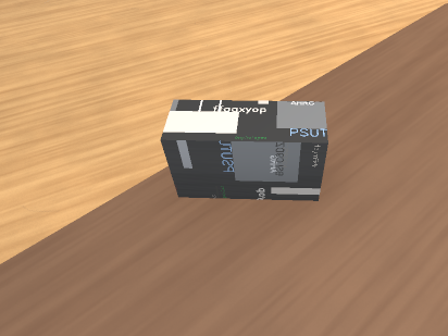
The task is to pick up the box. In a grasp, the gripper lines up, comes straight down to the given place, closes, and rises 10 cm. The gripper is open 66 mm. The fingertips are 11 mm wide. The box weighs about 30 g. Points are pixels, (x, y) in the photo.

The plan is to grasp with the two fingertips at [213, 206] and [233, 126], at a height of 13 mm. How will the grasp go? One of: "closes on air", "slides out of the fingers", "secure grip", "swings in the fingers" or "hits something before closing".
secure grip
